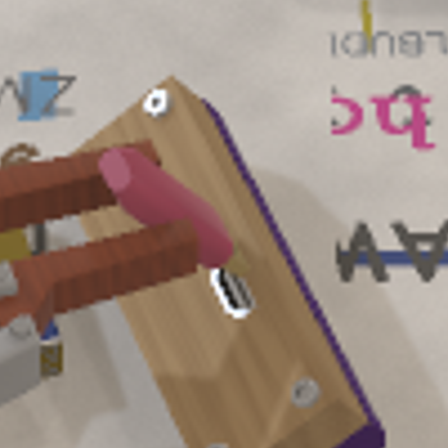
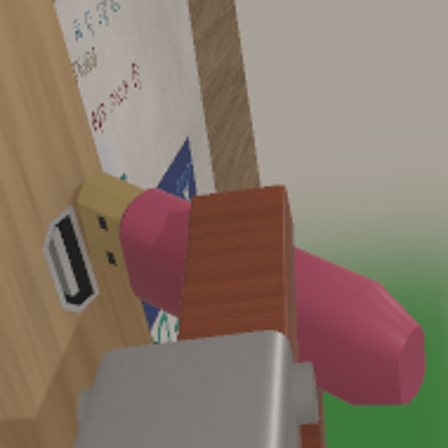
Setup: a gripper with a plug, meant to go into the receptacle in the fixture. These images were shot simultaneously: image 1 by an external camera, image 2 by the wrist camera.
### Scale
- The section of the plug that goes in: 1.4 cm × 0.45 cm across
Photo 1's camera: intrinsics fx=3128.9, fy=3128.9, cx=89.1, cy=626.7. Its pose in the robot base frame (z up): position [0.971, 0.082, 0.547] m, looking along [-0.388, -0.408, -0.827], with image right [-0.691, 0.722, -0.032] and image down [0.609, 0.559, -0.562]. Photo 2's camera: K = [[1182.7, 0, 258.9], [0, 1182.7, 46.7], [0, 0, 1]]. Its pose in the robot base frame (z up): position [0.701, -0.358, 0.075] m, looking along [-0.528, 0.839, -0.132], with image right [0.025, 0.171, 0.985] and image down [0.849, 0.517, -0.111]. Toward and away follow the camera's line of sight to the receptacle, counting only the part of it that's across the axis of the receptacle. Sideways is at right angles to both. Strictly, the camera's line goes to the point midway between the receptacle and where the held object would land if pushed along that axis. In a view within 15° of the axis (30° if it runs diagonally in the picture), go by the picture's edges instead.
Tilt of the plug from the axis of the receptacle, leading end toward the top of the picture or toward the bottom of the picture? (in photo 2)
Up

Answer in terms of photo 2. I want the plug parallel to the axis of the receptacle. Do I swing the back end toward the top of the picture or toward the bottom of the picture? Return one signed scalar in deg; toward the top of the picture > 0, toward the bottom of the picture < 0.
2

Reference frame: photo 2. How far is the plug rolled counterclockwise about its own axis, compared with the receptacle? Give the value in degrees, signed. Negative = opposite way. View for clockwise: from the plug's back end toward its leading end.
0

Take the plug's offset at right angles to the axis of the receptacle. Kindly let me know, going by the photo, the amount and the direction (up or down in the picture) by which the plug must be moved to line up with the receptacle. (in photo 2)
Down, 6.7 mm

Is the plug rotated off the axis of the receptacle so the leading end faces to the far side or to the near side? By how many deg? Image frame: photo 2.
Near side, 3°

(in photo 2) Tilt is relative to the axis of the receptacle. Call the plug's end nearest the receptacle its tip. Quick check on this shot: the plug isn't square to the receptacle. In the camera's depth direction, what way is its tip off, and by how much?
Toward the camera, 3°
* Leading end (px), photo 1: (230, 252)
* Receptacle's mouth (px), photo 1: (232, 287)
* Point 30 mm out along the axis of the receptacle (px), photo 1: (158, 232)
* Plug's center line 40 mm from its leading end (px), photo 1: (135, 184)
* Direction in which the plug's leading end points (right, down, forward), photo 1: [0.52, 0.25, 0.81]
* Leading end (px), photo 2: (94, 219)
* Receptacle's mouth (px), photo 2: (69, 264)
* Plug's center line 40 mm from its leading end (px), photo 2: (349, 337)
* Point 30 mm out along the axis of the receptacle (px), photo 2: (244, 341)
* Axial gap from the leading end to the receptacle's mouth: 2.9 mm
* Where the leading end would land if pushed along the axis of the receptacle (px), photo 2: (79, 213)
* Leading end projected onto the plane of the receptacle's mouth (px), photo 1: (237, 257)

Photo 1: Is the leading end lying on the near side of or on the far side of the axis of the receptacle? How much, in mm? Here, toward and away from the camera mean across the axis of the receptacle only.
Far side, 4.1 mm

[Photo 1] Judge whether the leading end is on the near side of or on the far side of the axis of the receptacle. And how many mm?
Far side, 4.1 mm
